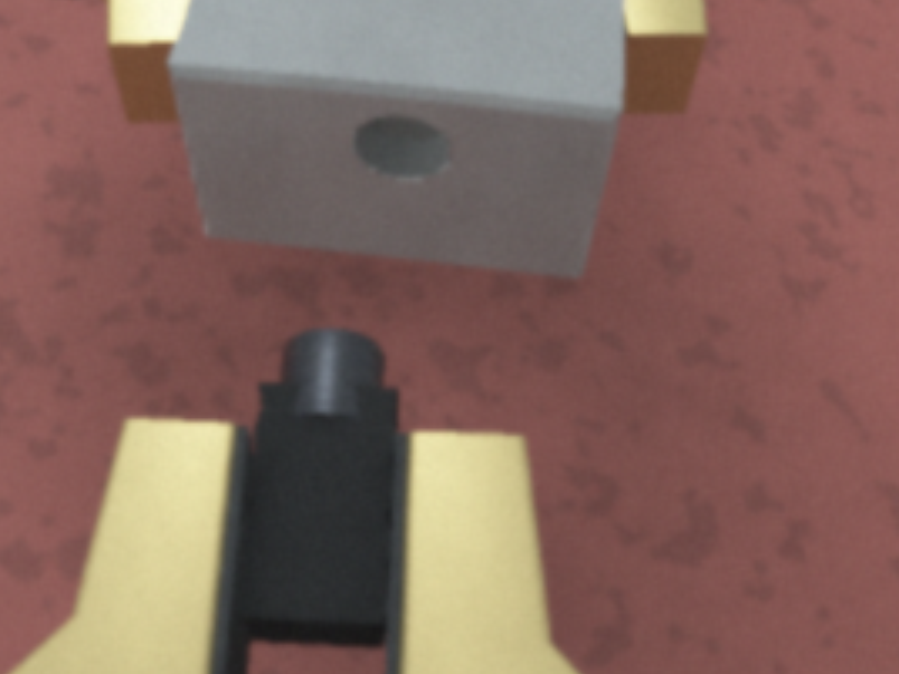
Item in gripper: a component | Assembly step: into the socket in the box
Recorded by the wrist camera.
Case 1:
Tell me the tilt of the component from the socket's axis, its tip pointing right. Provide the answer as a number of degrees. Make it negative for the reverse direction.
-5
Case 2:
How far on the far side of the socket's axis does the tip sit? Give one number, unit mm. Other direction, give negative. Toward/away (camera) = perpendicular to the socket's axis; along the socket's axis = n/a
-4.4
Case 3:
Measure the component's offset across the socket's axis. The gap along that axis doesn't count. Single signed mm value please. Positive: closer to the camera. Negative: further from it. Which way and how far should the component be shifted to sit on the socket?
-4.4
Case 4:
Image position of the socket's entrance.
x=401, y=148
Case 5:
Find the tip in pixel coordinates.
x=334, y=352
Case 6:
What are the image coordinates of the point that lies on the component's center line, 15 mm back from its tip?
x=322, y=507
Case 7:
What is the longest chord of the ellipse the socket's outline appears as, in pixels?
98
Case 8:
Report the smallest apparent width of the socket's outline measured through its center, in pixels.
60
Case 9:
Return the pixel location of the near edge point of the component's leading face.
x=337, y=328
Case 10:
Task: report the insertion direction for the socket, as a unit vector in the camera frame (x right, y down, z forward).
[0.13, -0.86, 0.49]
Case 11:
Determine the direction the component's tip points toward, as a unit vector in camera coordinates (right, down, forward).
[0.04, -0.87, 0.49]
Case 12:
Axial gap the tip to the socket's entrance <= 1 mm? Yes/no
No
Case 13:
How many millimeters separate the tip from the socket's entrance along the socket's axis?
27.3 mm
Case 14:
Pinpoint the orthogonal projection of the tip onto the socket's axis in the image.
x=364, y=380
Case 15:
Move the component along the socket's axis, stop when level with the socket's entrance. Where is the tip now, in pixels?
x=376, y=117
